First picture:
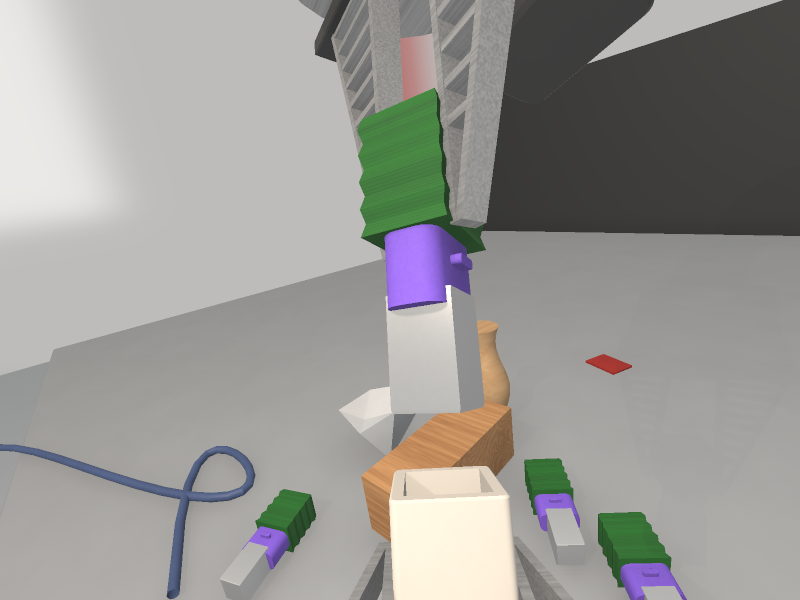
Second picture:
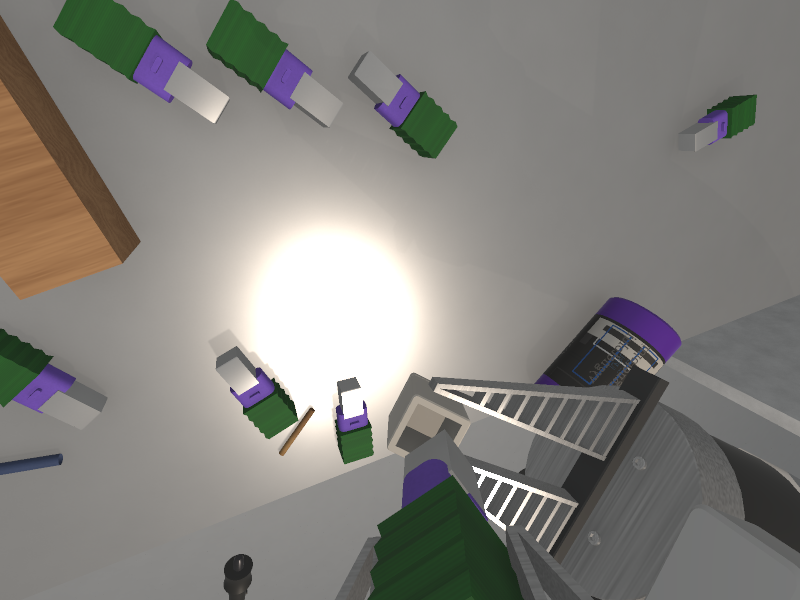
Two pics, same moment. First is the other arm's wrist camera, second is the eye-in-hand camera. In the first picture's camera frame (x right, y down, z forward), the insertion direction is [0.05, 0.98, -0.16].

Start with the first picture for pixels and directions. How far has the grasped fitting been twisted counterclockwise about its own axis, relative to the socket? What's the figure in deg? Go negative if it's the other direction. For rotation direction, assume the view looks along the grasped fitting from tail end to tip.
-27

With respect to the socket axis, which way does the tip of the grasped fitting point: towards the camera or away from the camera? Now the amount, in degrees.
3° towards

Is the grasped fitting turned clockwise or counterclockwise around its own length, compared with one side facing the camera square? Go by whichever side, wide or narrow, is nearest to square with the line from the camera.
Clockwise

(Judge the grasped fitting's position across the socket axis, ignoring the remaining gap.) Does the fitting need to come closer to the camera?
No.

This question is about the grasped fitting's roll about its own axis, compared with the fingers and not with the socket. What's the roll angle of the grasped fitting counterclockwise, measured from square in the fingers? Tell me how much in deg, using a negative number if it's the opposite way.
31
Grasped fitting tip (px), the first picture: [439, 410]
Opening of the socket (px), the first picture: [444, 480]
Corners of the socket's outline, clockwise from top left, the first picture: [405, 472], [479, 468], [493, 491], [403, 496]
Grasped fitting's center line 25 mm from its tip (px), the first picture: [430, 282]
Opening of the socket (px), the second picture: [428, 435]
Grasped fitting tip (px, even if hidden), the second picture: [438, 460]
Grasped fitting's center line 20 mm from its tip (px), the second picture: [443, 504]
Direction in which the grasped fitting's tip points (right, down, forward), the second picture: [0.04, -0.09, 1.00]
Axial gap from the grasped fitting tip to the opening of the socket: 13.1 mm
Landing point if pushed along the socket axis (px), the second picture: [434, 438]
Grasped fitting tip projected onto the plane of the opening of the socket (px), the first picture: [444, 484]

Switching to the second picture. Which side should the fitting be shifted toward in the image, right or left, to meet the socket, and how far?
Left, 1.6 mm

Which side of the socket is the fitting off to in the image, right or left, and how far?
Right, 1.6 mm
